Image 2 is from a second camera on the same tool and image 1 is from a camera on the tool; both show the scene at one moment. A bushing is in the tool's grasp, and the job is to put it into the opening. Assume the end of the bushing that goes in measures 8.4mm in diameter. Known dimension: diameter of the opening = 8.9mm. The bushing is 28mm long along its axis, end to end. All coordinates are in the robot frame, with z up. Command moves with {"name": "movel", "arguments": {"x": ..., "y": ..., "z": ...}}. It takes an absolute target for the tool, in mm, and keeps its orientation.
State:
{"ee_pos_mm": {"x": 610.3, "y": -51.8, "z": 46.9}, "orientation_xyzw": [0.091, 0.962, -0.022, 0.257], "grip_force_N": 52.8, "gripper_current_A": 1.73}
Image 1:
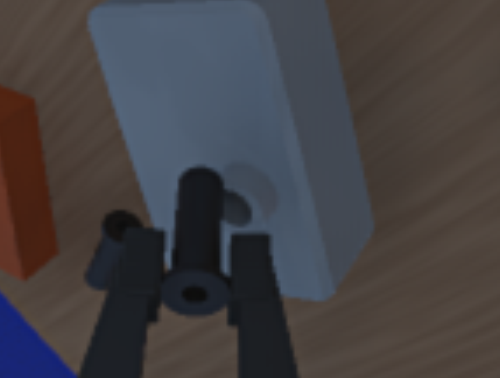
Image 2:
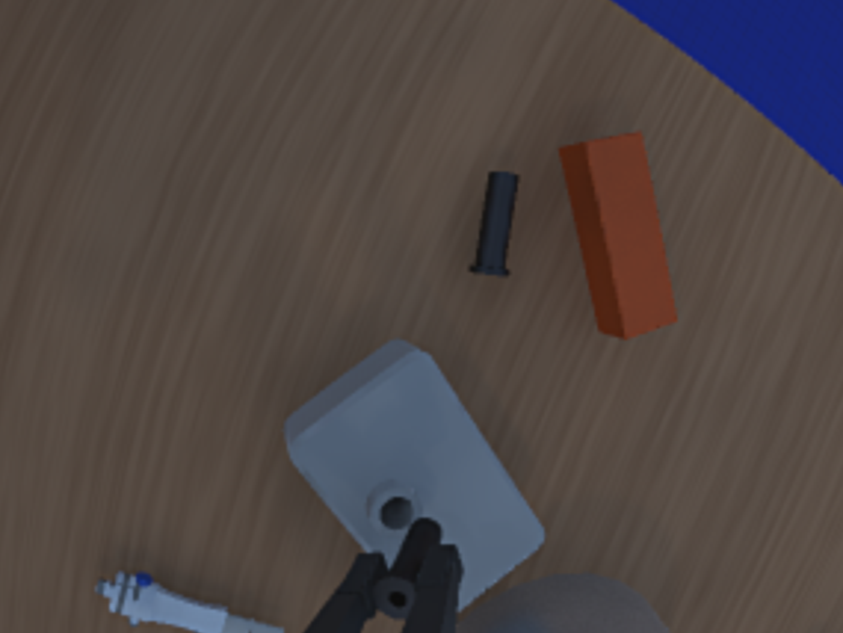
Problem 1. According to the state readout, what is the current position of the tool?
{"x": 610.3, "y": -51.8, "z": 46.9}
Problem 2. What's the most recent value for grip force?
52.8 N
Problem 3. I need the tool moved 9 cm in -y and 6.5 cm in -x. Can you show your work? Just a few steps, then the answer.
Now at {"x": 610.3, "y": -51.8, "z": 46.9}
Move by {"x": -65.0, "y": -90.0, "z": 0.0}
x: 610.3 - 65.0 = 545.3
y: -51.8 - 90.0 = -141.8
z: 46.9 + 0.0 = 46.9
Answer: {"name": "movel", "arguments": {"x": 545.3, "y": -141.8, "z": 46.9}}
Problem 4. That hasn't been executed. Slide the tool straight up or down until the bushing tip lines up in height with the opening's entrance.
{"name": "movel", "arguments": {"x": 610.3, "y": -51.8, "z": 43.8}}
